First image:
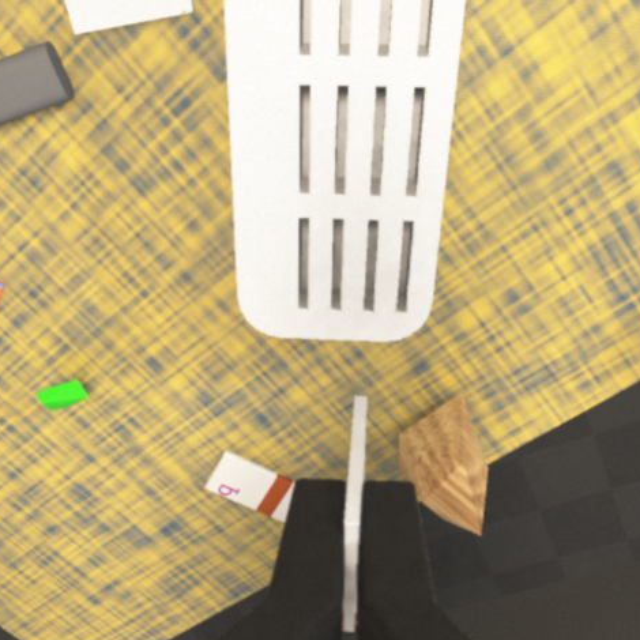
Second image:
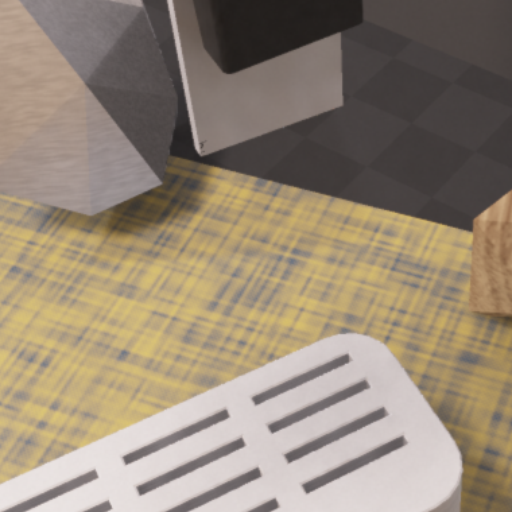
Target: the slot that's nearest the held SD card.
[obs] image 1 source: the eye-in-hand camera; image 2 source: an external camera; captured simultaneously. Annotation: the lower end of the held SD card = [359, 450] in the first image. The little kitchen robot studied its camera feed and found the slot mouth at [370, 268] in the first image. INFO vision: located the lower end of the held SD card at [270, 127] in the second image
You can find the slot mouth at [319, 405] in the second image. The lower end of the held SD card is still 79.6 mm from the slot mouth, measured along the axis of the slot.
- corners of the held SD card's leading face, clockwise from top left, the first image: [354, 395], [367, 395], [363, 500], [351, 500]
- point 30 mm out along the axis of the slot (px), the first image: [368, 325]
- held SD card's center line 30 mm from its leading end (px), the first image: [350, 571]
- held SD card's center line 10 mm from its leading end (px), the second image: [265, 73]
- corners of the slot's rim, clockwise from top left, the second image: [267, 424], [365, 378], [371, 386], [271, 433]
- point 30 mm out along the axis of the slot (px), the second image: [306, 320]
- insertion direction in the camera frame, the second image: [0.03, 0.59, 0.81]
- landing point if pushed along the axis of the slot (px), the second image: [316, 411]
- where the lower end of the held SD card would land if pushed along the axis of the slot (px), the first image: [366, 262]

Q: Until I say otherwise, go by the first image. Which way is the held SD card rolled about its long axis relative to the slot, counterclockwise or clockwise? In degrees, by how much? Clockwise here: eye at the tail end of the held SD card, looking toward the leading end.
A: counterclockwise, 1°

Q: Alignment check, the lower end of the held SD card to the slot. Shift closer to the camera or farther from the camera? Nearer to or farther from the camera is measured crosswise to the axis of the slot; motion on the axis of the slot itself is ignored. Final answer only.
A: farther

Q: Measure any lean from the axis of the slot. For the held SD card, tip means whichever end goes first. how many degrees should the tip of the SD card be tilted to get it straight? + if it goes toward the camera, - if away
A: -2°
